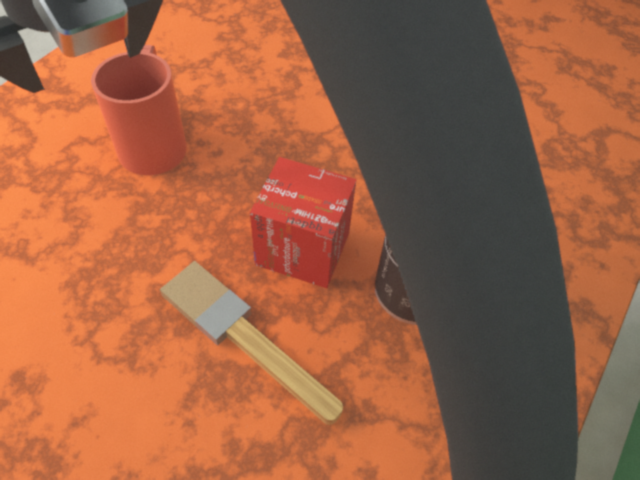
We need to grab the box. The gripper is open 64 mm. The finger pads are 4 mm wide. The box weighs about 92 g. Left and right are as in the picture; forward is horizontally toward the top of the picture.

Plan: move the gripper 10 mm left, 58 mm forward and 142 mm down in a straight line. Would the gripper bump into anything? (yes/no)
yes
